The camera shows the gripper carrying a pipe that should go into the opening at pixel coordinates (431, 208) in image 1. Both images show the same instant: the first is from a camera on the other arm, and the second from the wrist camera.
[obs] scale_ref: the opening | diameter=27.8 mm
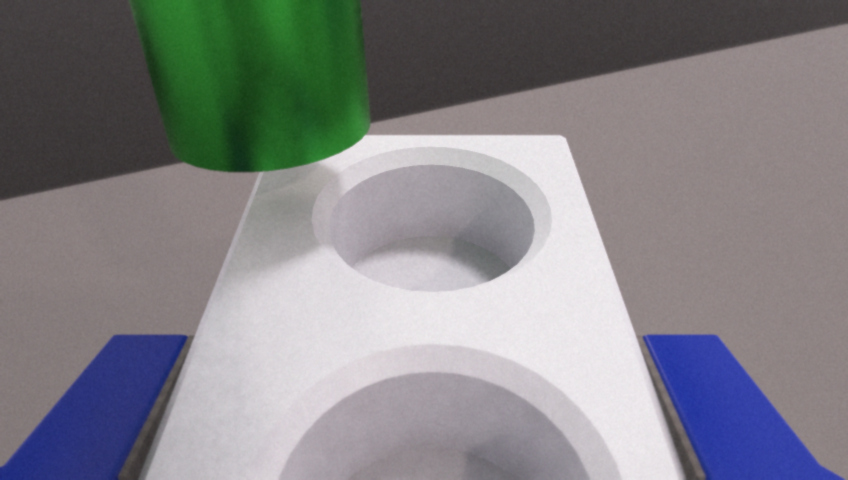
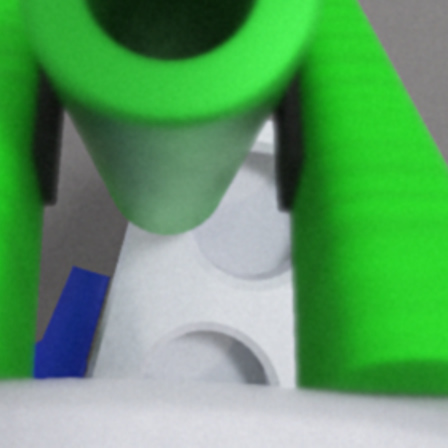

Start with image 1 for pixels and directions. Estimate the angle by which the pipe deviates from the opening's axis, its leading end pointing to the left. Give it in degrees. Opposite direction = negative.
-1

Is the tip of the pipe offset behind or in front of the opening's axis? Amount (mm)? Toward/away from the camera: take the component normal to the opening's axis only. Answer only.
6 mm behind

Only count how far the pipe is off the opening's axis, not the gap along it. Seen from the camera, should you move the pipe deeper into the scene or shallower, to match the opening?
Shallower

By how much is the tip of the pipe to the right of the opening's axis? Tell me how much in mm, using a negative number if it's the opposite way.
-20

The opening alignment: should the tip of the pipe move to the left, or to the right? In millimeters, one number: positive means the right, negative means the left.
20

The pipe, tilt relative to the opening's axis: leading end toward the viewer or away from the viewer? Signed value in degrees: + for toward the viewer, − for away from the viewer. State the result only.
7

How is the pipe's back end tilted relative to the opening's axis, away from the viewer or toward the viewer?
away
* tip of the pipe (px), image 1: (272, 128)
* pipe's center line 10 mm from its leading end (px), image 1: (258, 49)
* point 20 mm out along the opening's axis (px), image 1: (432, 65)
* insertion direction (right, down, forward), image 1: [0.00, 0.78, 0.63]
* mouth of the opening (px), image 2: (253, 215)
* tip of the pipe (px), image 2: (166, 173)
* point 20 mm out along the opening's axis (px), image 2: (261, 219)
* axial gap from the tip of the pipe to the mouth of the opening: 10 mm
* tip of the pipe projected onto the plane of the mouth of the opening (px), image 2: (167, 173)
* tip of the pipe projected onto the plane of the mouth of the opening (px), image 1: (284, 193)
